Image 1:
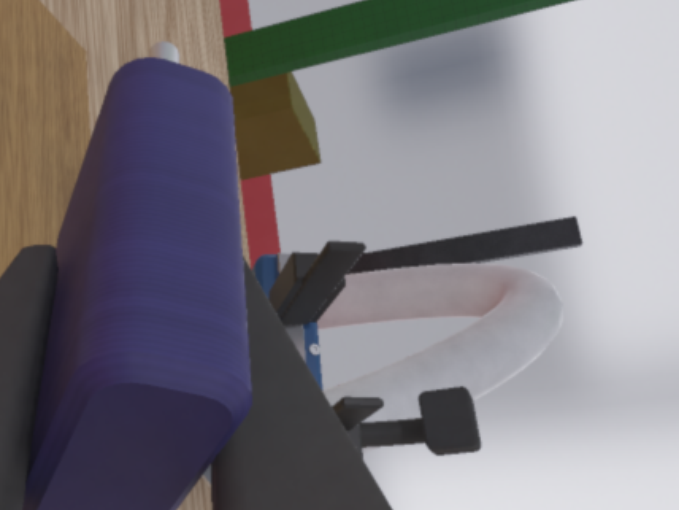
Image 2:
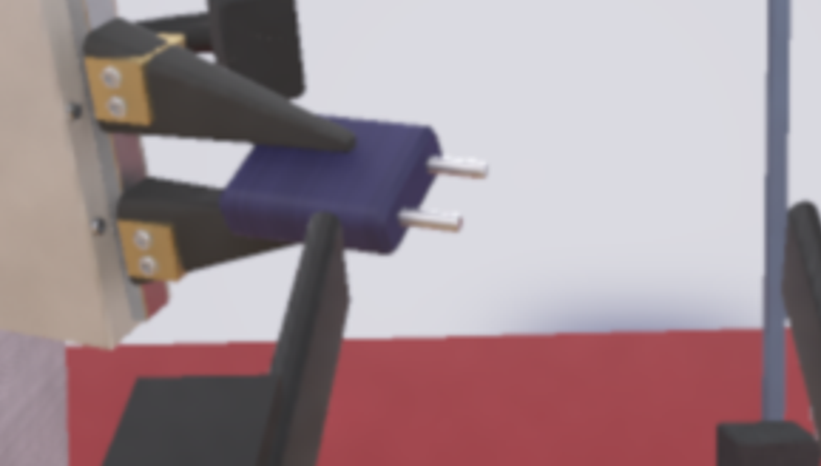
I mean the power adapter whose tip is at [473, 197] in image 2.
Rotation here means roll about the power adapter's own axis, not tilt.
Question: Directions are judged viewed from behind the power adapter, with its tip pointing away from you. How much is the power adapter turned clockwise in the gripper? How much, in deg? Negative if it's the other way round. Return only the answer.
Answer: 18
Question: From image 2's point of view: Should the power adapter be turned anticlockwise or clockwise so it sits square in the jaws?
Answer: clockwise
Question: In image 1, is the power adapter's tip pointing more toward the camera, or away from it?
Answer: away
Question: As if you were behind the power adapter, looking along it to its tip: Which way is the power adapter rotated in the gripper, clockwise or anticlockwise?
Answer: clockwise
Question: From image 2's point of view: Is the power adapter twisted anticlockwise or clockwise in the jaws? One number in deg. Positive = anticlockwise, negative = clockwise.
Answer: 18
